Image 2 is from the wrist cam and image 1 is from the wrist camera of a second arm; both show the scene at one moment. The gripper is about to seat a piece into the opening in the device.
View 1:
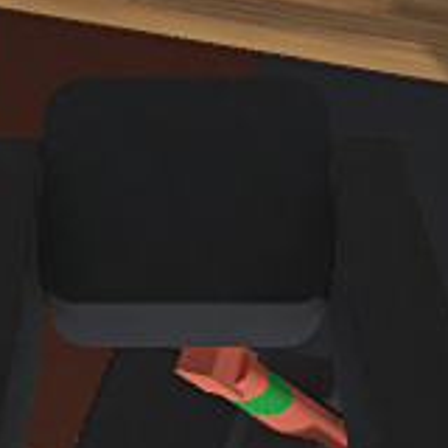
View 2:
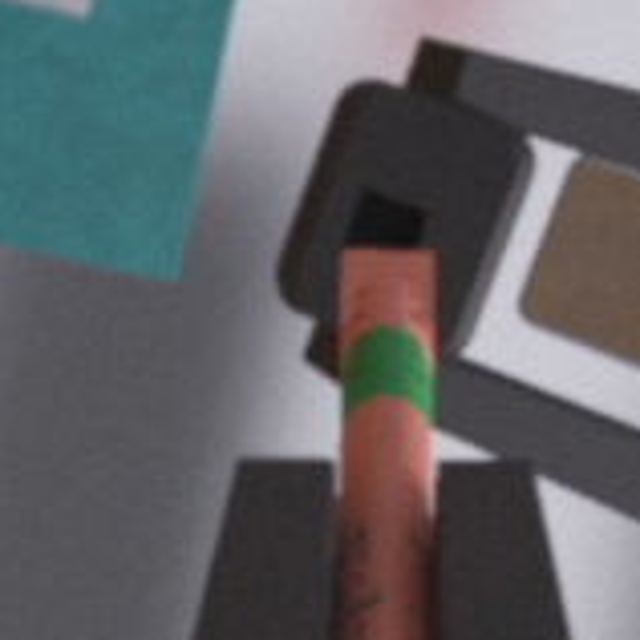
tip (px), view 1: (200,352)
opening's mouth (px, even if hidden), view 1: (204,227)
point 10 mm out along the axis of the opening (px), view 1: (203,259)
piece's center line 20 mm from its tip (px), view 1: (271,399)
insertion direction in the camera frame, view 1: [0.00, -0.44, -0.90]
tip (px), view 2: (387,283)
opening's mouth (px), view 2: (384,234)
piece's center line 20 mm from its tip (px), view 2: (385,470)
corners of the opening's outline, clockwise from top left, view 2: (363,187), (432,212), (406,280), (337,255)
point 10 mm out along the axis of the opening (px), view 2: (390,242)
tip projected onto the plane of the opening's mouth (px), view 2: (355,224)
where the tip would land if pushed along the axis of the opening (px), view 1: (205,197)
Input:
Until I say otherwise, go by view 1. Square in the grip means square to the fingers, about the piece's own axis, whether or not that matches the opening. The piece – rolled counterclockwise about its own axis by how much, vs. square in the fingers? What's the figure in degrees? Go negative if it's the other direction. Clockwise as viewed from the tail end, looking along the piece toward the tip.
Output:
0
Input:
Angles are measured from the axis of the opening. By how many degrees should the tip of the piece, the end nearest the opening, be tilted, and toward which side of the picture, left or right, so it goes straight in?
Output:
34° to the right
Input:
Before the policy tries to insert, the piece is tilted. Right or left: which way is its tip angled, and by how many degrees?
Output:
Left, 34 degrees
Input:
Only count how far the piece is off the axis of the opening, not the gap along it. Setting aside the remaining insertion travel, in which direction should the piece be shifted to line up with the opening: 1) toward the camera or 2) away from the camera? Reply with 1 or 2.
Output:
1
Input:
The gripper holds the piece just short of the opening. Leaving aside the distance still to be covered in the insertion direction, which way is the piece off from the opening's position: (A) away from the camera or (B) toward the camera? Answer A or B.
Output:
A
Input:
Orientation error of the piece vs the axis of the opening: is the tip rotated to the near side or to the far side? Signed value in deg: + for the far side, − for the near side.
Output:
+9
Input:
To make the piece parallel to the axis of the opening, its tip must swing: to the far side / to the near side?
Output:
near side
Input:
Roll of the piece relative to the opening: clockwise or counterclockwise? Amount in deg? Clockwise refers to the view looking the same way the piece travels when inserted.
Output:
21° counterclockwise
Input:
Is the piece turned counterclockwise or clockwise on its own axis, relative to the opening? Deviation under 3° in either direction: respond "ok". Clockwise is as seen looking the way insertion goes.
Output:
counterclockwise
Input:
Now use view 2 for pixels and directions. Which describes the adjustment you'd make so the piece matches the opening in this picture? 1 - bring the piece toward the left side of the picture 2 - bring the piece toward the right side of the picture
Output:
2
